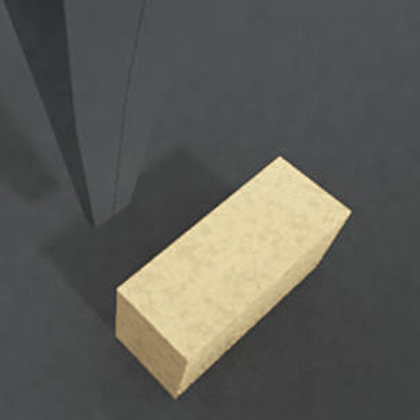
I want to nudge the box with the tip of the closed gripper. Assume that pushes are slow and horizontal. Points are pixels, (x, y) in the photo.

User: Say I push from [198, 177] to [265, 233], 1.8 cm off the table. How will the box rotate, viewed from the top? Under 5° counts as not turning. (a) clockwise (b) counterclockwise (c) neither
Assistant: a
